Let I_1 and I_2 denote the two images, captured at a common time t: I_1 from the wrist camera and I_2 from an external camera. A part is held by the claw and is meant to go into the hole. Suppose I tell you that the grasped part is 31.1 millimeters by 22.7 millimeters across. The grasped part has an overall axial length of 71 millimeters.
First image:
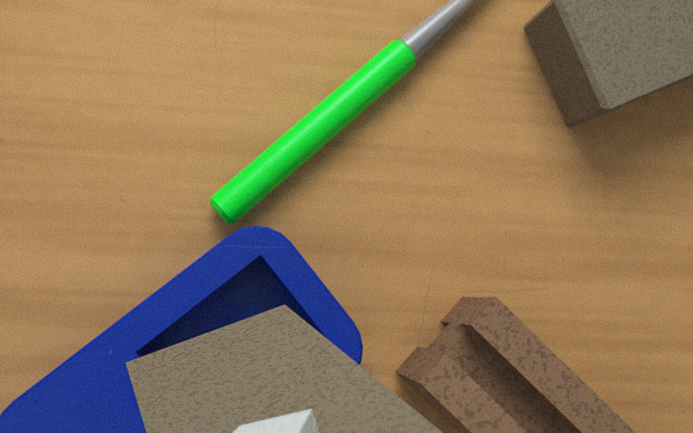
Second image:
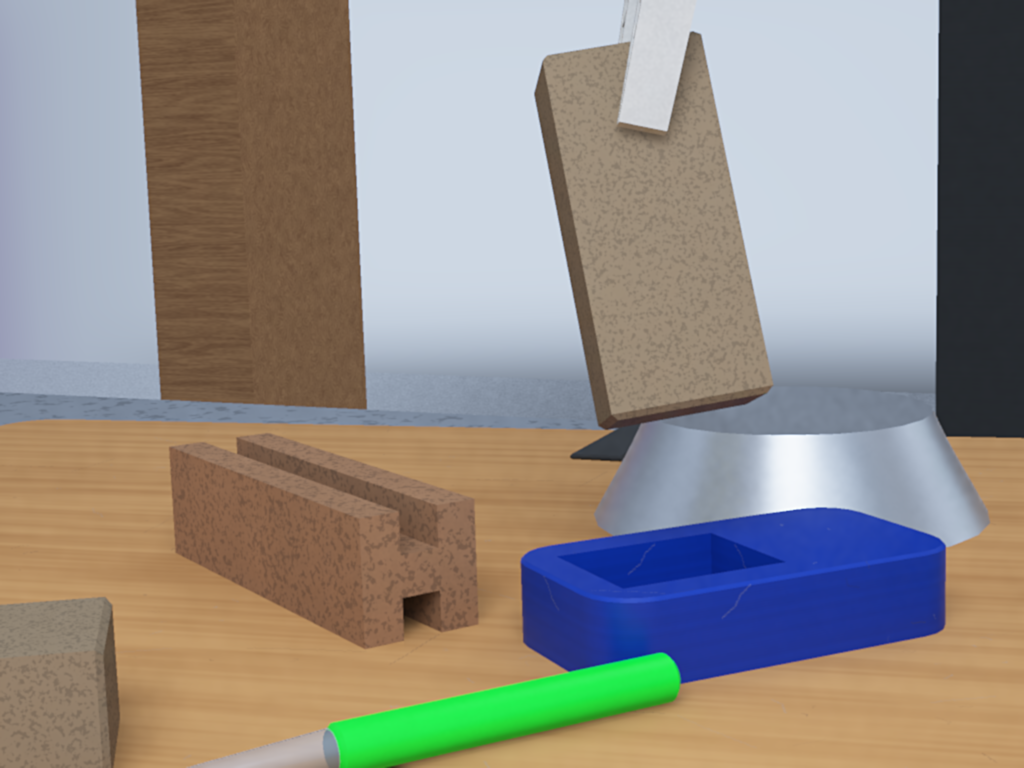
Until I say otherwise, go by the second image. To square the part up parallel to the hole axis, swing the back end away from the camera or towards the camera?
Towards
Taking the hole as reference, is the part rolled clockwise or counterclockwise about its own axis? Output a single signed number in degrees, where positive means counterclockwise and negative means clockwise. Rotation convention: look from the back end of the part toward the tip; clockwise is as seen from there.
-20
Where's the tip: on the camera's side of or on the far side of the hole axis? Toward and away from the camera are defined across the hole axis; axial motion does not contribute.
Far side
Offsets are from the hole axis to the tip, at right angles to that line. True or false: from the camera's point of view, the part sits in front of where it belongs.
False
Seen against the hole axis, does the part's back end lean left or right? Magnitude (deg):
Left, 10 degrees
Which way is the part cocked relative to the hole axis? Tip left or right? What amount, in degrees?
Right, 10 degrees
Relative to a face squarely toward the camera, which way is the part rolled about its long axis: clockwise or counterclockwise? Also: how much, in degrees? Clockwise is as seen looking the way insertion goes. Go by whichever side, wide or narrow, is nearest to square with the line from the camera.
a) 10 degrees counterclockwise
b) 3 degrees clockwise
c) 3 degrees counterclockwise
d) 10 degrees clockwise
a
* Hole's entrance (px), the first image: [236, 348]
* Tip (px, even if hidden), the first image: [223, 385]
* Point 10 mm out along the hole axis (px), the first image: [236, 352]
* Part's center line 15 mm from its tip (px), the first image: [241, 412]
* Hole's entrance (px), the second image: [669, 559]
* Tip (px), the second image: [684, 412]
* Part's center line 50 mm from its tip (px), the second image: [634, 162]
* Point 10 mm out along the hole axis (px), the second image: [668, 508]
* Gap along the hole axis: 0.028 m
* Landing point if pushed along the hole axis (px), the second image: [686, 553]
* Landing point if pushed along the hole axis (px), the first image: [224, 371]
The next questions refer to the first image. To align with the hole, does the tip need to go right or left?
Right
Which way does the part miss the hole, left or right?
left
